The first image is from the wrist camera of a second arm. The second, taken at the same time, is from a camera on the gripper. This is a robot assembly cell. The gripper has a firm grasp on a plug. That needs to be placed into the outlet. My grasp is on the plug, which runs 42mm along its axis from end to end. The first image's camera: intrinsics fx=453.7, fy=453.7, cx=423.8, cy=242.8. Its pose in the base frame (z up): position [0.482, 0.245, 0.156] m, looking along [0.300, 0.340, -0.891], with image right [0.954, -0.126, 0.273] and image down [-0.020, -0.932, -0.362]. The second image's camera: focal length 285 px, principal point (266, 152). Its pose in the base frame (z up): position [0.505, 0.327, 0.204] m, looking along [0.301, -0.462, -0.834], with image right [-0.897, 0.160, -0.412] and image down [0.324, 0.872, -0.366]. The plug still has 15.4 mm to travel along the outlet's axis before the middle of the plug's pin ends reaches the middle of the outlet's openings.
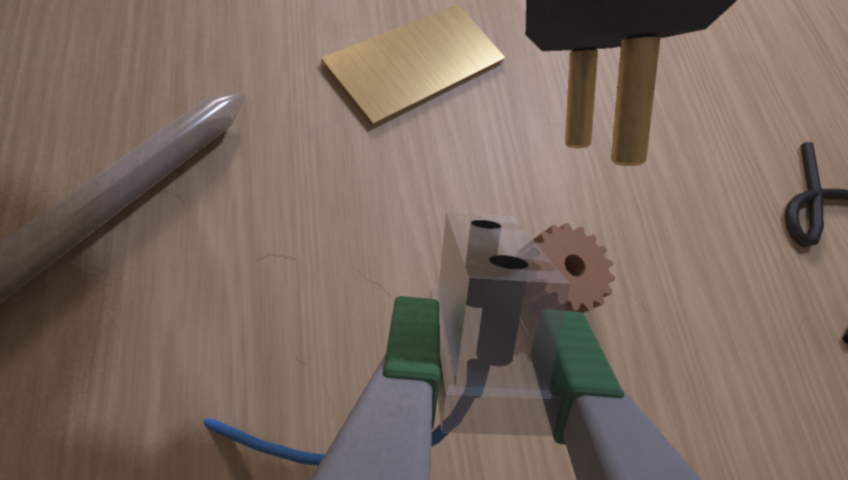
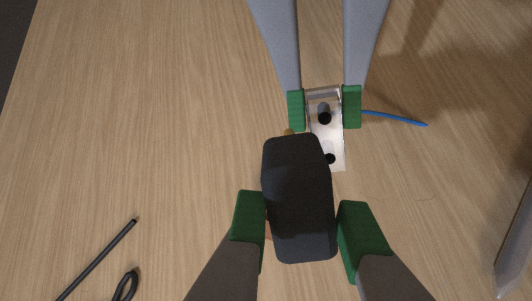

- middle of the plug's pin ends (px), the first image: (599, 154)
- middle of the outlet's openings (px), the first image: (495, 240)
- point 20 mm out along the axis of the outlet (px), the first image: (513, 115)
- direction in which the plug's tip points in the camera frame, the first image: [0.04, 0.95, 0.32]
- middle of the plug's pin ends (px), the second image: (292, 155)
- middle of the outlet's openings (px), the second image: (327, 139)
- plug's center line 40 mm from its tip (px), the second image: (301, 219)
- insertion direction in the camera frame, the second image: [0.15, -0.42, 0.89]
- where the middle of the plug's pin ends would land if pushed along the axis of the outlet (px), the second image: (294, 140)
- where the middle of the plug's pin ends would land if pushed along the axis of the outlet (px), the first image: (580, 248)
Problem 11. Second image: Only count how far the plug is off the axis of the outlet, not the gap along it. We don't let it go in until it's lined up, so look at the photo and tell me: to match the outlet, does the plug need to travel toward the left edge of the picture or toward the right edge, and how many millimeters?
Toward the right edge, 13.9 mm
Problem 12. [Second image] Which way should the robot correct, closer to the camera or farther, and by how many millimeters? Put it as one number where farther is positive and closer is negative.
-0.7 mm
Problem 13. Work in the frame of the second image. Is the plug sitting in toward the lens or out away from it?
out
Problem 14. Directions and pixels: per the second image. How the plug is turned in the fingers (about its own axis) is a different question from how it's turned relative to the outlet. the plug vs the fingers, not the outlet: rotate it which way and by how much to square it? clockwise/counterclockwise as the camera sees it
clockwise, 15.9°
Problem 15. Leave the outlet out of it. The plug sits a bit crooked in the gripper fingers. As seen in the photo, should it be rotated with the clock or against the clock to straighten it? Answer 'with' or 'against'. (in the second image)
with
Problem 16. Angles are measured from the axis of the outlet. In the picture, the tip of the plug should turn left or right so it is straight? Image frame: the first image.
left
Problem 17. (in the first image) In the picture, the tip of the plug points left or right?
right
